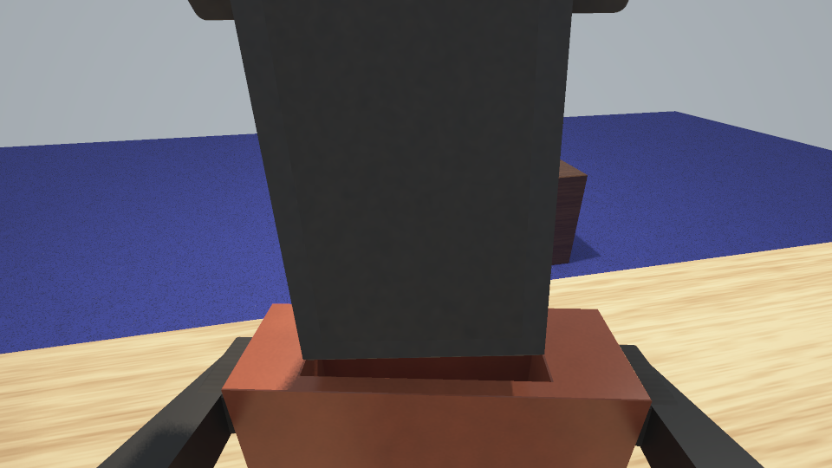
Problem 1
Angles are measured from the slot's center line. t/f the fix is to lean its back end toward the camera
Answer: true

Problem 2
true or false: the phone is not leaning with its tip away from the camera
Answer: true

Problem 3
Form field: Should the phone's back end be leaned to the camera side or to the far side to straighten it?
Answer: The back end should be leaned 6° to the camera side.

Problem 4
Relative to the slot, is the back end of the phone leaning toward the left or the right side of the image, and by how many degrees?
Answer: Toward the left side, 3 degrees

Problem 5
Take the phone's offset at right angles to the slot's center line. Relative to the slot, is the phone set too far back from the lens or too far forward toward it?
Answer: Too far forward toward the lens, 4.7 mm.

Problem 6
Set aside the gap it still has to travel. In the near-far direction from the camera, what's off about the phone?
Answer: It's too near the camera.
